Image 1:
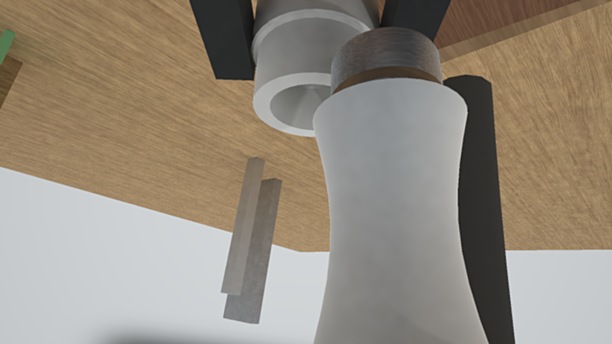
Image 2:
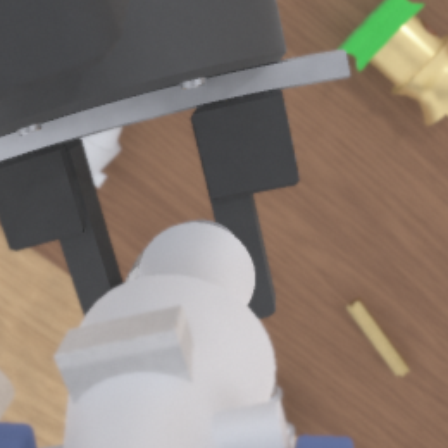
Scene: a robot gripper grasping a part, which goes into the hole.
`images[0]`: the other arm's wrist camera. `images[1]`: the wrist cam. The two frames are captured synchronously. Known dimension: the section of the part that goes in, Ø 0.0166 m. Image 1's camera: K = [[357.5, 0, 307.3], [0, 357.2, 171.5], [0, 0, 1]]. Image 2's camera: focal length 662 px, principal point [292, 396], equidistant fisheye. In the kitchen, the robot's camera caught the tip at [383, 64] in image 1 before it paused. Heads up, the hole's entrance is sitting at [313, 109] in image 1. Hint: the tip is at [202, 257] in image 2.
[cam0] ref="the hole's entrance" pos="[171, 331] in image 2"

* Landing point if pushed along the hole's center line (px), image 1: [383, 63]

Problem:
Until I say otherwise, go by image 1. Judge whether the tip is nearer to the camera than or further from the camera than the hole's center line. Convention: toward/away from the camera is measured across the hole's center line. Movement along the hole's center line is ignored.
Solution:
Nearer

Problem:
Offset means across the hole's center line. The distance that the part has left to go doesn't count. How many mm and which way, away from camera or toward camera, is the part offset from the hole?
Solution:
13.9 mm toward the camera.
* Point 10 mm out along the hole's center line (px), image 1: [311, 156]
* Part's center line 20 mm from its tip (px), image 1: [389, 182]
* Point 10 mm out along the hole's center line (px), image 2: [164, 355]
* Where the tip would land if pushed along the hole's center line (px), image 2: [202, 257]
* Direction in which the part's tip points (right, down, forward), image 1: [0.04, -0.93, 0.37]
